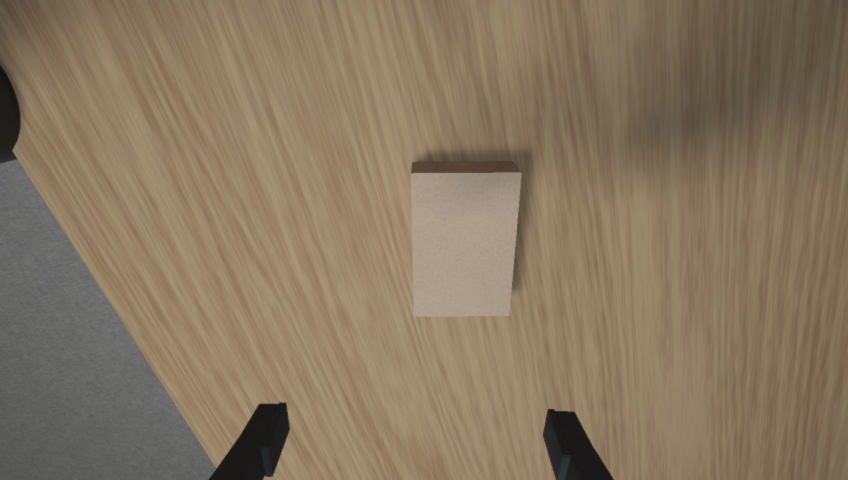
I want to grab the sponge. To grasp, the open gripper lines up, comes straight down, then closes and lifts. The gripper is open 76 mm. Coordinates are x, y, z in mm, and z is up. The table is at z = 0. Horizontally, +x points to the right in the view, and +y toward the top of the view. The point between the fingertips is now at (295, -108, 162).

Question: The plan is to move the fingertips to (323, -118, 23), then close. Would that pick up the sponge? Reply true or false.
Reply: true

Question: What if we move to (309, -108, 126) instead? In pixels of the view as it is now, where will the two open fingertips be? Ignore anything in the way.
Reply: (355, 340) and (558, 345)

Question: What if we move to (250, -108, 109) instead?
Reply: (216, 314) and (402, 319)

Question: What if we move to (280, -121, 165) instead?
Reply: (241, 455) and (493, 461)

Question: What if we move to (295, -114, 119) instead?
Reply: (322, 343) and (515, 348)

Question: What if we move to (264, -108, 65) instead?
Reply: (283, 264) and (434, 268)

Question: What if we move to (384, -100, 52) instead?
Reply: (518, 241) and (663, 245)
